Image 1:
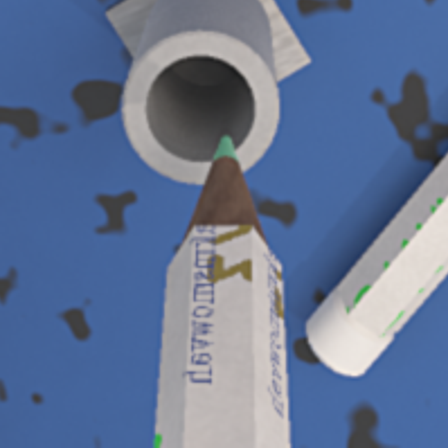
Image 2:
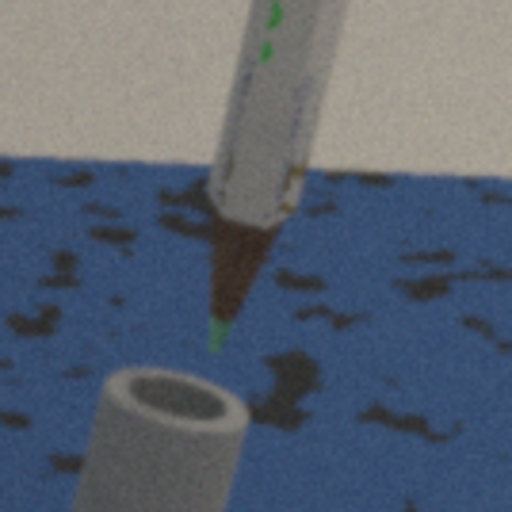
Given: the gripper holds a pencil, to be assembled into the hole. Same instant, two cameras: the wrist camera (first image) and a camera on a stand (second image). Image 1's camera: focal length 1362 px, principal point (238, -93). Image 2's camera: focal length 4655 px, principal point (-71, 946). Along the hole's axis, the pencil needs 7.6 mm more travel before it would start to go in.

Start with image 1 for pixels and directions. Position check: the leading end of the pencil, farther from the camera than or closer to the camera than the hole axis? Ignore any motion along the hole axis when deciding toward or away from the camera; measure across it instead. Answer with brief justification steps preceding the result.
Image 1: leading end at (226, 140), hole at (200, 109)
Image 2: leading end at (214, 351), hole at (177, 397)
Let g be the gap along the axis, d the offset away from image 1's camera, and s the offset to the right in image 1
s ≈ 3.1 mm
In image 1 it looks 3.1 mm out along the axis: 0.26 g + 0.96 d - 0.04 s = 3.1
In image 2 it looks 6.5 mm out along the axis: 0.94 g - 0.34 d - 0.05 s = 6.5
Solving: g = 7.6 mm, d = 1.3 mm
Answer: farther

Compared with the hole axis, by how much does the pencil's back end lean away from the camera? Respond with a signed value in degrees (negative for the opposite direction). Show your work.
If it were straight, the pencil would be seen about 17° from end-on
It's seen about 32° from end-on
Its back end leans 32 - 17 = 15° farther from the camera, so its leading end points closer to the camera
Answer: 15
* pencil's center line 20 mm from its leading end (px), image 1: (224, 253)
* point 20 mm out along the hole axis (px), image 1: (194, 161)
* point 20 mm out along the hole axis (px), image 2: (217, 246)
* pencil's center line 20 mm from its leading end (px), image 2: (247, 216)
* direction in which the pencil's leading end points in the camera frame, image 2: [-0.15, 0.71, 0.69]
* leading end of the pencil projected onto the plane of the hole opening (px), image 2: (199, 408)
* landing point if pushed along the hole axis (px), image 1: (226, 121)

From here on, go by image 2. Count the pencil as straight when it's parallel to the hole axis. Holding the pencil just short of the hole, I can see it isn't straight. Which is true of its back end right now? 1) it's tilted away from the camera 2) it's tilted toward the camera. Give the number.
2

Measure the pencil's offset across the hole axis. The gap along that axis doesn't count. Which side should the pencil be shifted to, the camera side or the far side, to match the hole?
The far side, 1.7 mm.

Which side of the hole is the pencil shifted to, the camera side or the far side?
The camera side, 1.7 mm.

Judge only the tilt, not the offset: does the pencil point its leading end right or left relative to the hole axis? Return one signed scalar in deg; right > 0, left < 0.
1

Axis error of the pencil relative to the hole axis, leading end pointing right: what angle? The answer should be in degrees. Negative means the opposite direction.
1
